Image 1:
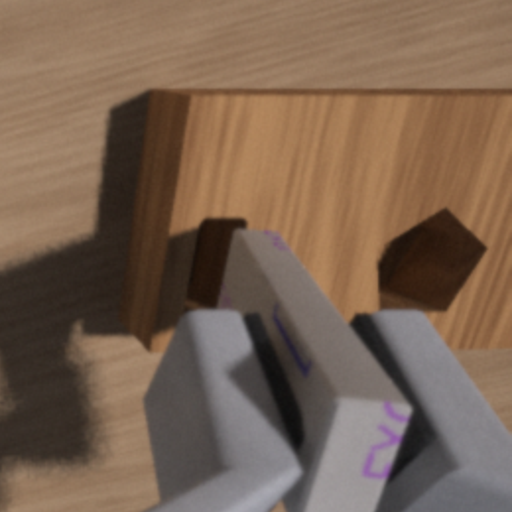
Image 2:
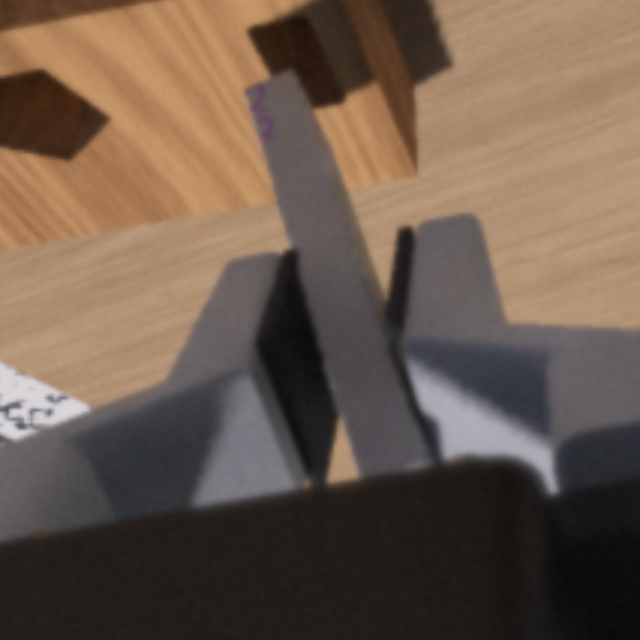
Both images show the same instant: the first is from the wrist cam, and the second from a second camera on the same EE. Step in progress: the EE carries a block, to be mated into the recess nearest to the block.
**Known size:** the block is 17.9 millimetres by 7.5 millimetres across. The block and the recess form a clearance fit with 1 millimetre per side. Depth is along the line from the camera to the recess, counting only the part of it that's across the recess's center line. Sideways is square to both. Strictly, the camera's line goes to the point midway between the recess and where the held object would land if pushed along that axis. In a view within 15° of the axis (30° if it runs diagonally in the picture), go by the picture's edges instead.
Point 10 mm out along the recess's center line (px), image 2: [296, 119]
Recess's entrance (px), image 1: [215, 268]
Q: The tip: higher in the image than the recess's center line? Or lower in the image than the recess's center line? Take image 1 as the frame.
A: Higher
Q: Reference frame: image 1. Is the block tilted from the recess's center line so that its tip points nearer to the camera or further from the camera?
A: Further
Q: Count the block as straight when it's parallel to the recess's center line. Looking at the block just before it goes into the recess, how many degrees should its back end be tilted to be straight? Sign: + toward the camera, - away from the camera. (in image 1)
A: -13°
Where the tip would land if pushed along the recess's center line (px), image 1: [223, 263]
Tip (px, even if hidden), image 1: [245, 276]
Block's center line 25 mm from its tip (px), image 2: [330, 245]
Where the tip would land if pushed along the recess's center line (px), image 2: [291, 72]
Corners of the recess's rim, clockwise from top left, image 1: [200, 217], [249, 217], [229, 316], [182, 316]
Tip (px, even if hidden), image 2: [289, 118]
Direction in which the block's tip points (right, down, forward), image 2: [-0.33, -0.72, 0.62]
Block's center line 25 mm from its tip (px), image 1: [273, 330]
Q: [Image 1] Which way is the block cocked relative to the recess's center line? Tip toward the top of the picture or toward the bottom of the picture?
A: Up
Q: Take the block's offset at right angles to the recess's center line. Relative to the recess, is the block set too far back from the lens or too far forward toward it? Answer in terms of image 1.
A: Too far back from the lens, 0.8 mm.
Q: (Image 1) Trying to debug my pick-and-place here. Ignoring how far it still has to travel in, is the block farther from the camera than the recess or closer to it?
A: Farther
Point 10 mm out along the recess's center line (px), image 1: [239, 283]
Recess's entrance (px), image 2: [298, 66]
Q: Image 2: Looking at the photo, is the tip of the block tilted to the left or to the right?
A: To the left.
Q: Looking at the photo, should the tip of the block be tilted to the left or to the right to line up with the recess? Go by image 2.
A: To the right.
